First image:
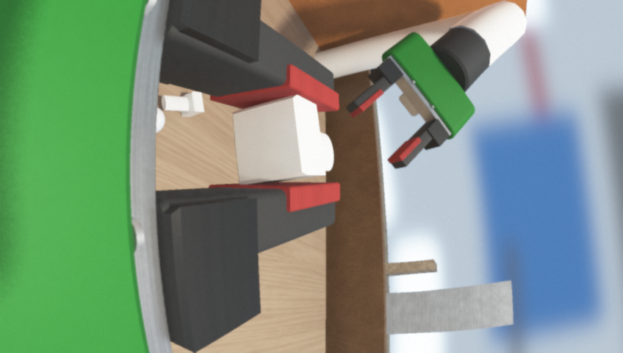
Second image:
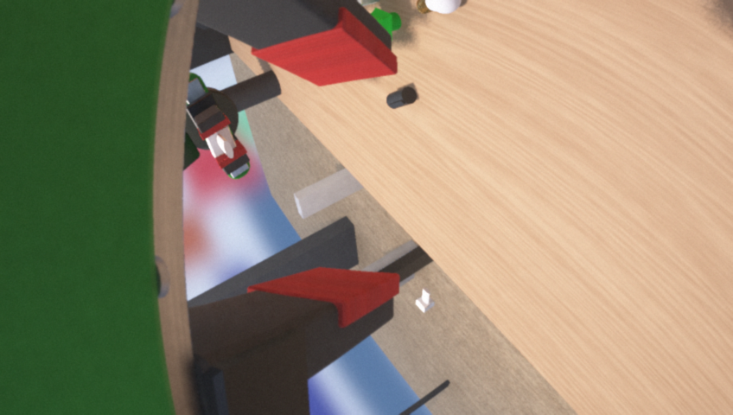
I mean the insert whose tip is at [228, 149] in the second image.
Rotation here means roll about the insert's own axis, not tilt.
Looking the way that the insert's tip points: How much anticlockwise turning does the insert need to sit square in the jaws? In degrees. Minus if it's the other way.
-7.7
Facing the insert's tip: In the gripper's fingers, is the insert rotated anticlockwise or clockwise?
clockwise
